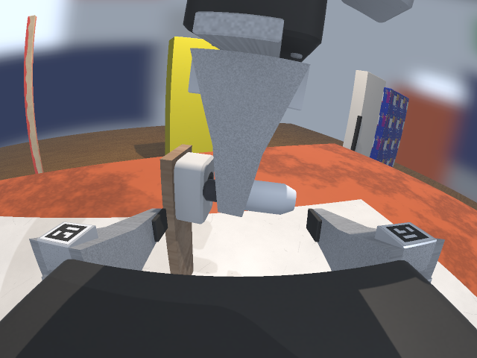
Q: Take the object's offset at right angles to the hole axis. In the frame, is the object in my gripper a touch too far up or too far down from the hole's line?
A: down

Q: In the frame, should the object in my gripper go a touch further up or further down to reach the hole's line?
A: up

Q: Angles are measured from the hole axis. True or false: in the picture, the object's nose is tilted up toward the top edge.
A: False

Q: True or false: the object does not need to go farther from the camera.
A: False

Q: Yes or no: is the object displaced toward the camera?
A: Yes
